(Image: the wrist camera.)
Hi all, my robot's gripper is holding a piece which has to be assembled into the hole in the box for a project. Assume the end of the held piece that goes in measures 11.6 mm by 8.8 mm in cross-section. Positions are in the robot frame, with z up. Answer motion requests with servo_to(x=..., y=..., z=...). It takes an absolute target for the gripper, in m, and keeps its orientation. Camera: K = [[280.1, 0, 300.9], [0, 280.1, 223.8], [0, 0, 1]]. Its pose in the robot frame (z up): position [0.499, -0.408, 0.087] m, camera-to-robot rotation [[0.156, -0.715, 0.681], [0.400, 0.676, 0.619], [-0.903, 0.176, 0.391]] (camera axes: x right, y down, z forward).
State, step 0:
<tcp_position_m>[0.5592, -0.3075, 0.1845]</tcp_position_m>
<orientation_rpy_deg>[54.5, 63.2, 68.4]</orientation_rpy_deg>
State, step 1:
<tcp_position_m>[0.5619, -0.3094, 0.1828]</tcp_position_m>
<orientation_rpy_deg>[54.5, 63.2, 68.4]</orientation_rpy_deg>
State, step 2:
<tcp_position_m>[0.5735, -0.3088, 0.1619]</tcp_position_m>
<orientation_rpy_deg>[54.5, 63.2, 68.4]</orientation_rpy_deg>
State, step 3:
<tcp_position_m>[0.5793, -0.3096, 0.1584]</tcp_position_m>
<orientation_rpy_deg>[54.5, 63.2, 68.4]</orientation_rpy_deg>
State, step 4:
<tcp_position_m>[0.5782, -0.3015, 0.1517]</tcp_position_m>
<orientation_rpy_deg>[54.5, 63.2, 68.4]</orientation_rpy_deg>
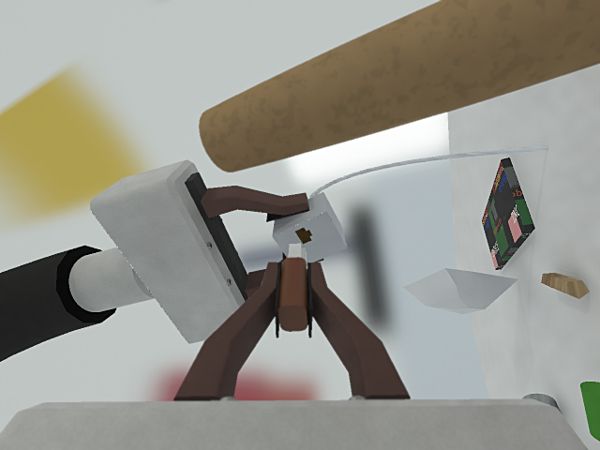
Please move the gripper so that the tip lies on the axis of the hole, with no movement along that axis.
servo_to(x=0.5769, y=-0.2927, z=0.1502)
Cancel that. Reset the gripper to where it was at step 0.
servo_to(x=0.5592, y=-0.3075, z=0.1845)
